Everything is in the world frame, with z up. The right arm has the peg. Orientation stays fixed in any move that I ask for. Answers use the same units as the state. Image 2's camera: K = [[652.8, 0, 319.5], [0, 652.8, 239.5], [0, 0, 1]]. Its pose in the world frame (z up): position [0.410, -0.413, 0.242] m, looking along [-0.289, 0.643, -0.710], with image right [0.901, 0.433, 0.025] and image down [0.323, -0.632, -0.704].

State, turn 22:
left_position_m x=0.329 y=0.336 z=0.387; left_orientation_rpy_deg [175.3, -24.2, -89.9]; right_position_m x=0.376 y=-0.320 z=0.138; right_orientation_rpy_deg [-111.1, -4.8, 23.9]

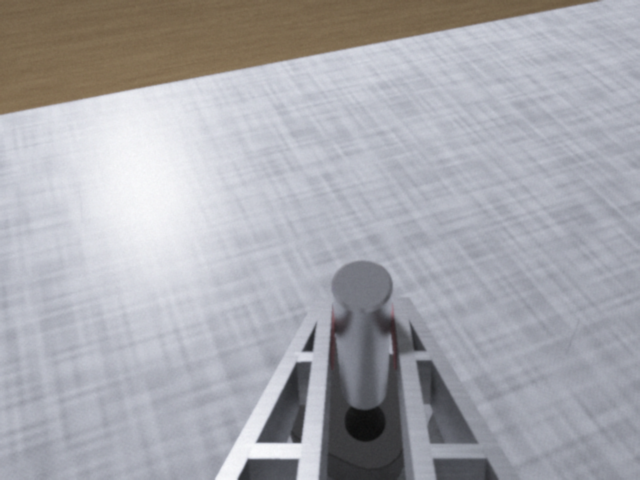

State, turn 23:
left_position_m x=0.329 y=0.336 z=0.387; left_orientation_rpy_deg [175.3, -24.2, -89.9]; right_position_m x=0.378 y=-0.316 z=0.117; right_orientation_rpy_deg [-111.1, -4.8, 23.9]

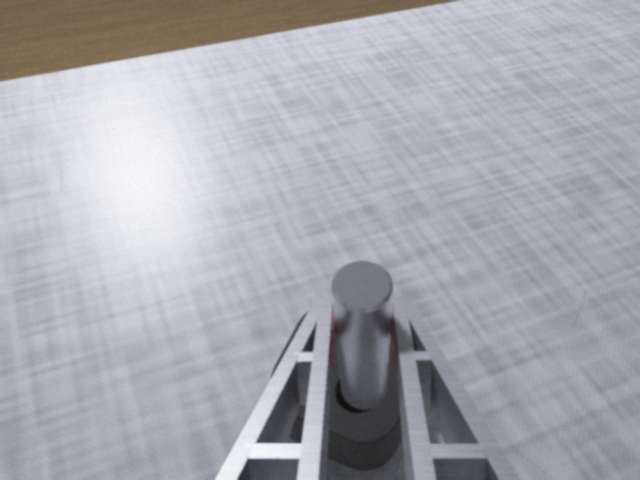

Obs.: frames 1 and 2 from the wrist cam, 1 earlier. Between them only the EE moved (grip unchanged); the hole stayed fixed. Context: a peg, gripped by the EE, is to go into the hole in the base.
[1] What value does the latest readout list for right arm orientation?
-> [-111.1, -4.8, 23.9]

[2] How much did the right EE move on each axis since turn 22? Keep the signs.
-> x=0.002 y=0.004 z=-0.021

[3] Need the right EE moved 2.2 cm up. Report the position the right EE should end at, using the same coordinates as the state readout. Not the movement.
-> x=0.378 y=-0.316 z=0.139
